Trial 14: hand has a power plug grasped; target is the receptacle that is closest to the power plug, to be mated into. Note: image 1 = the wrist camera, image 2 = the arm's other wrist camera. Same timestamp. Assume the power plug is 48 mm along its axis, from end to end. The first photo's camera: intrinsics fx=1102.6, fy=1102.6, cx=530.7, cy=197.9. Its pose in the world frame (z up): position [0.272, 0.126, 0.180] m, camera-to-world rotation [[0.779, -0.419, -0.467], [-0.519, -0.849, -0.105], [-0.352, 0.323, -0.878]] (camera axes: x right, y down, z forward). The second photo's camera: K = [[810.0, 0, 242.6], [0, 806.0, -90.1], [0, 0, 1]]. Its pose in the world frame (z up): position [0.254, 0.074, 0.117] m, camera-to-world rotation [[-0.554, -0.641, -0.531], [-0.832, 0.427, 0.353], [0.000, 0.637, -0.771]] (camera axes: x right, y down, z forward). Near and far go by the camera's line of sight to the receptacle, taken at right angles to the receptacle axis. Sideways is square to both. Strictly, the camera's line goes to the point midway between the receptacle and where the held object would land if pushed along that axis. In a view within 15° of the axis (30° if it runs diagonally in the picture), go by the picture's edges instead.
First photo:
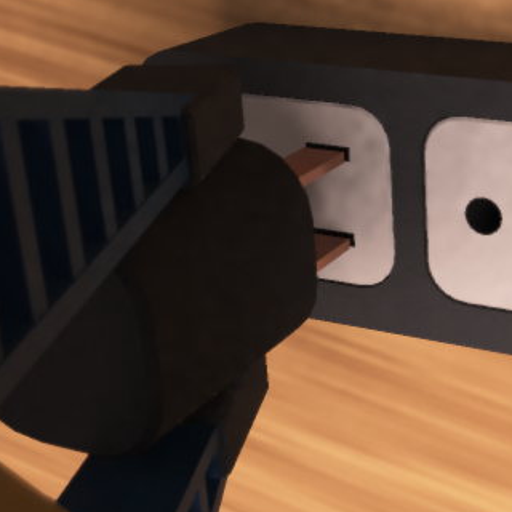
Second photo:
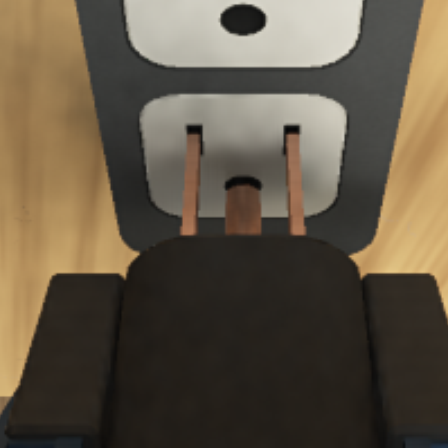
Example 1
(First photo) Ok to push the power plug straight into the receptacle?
Yes. It's lined up and straight, so push it straight in.
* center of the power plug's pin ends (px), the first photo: [296, 193]
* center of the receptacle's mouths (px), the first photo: [298, 190]
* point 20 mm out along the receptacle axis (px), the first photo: [213, 241]
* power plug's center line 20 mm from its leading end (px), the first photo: [210, 244]
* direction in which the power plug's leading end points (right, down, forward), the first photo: [0.35, -0.32, 0.88]
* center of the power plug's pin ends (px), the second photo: [243, 167]
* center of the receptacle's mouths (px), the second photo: [243, 162]
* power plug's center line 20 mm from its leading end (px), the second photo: [243, 320]
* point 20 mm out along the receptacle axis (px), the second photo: [243, 312]
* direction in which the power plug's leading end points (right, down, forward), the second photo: [0.00, -0.64, 0.77]
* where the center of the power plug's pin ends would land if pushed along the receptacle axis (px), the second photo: [243, 161]
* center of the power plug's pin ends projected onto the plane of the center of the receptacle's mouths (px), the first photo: [300, 190]

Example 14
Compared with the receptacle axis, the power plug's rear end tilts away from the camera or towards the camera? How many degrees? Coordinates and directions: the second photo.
0°
